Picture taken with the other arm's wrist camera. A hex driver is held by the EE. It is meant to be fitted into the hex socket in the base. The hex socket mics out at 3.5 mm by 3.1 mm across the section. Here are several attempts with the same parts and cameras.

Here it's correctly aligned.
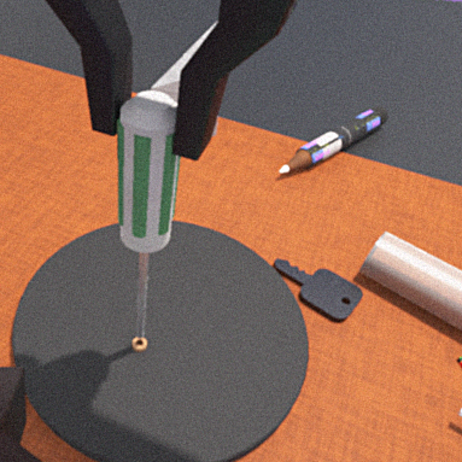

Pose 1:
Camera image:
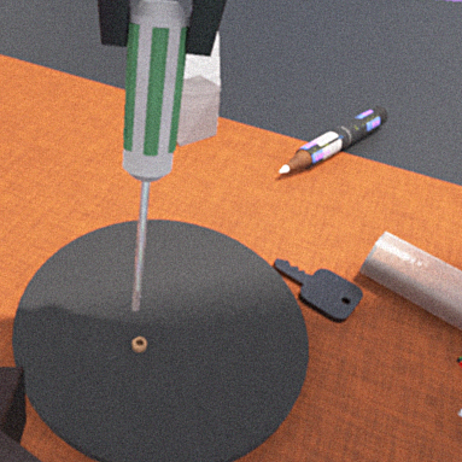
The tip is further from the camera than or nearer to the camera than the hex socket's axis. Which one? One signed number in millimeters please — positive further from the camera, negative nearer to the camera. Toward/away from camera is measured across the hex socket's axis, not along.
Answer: 1.7

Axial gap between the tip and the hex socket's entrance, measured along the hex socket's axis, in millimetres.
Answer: 20.6 mm

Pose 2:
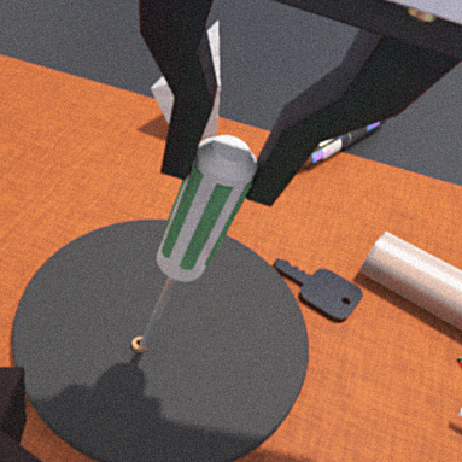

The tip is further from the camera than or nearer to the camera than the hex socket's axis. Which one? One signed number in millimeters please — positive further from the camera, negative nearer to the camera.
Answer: -1.0

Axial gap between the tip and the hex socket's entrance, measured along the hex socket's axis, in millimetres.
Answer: 0.4 mm

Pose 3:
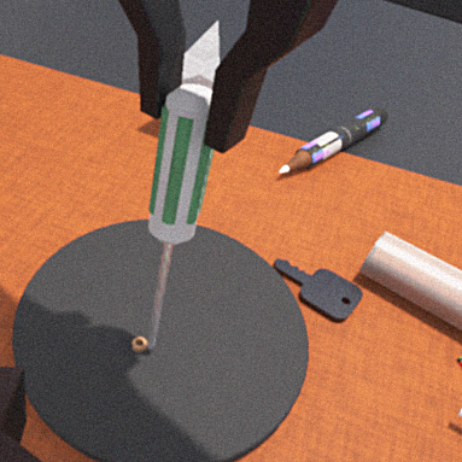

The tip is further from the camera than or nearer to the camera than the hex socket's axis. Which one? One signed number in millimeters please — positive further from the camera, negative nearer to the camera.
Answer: -2.1

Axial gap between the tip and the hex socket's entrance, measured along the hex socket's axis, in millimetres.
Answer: 1.0 mm
